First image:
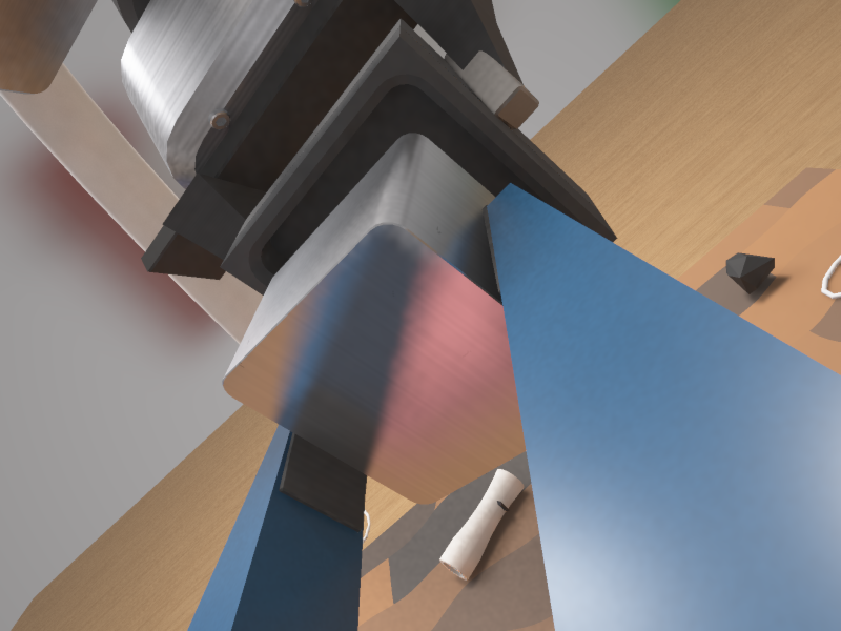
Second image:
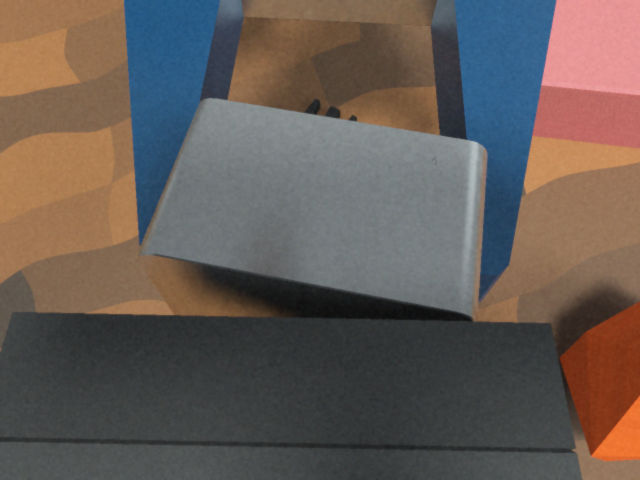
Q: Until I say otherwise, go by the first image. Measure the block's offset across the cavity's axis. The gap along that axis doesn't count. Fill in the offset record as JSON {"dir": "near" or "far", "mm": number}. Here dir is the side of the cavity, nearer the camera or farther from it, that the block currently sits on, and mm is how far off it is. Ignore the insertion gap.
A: {"dir": "far", "mm": 3.4}

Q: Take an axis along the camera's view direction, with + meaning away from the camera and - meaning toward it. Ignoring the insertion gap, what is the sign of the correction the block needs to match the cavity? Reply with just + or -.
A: -

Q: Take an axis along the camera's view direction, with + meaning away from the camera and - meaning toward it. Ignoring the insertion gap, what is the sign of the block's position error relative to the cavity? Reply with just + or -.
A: +

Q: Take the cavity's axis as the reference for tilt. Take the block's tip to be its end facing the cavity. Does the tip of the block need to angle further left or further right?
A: Further left

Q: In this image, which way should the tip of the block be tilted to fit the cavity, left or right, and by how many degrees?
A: Left, 7 degrees

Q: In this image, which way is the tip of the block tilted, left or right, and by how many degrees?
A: Right, 7 degrees

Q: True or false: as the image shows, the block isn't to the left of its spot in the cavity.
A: True

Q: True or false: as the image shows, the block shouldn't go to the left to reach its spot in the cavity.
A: False

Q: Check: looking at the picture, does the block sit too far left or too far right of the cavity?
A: Too far right

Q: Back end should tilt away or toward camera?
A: toward

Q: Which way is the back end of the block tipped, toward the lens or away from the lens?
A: Away from the lens

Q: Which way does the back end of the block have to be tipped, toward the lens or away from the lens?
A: Toward the lens
